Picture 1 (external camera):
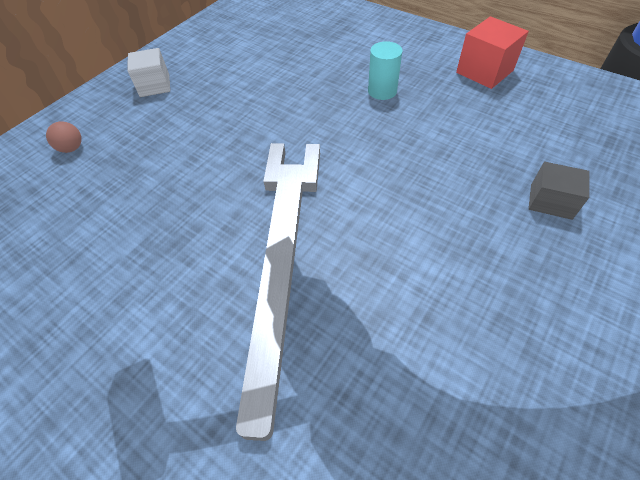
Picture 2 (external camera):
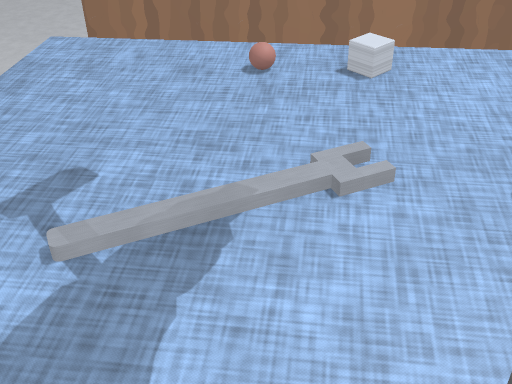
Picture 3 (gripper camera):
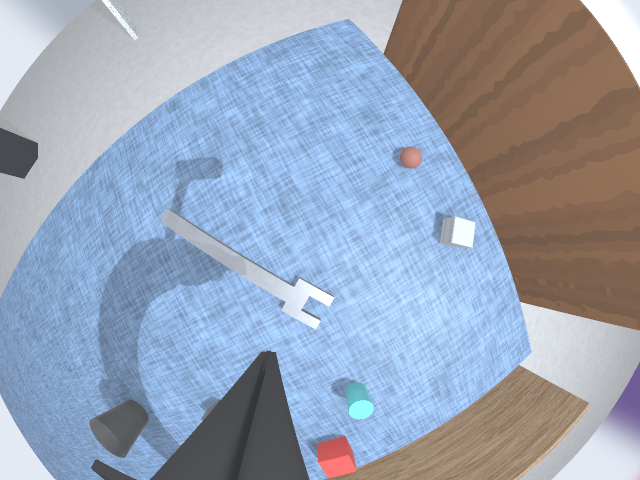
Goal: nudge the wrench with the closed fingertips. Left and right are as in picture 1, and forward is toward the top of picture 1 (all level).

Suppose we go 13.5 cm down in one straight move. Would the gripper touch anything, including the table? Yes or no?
No
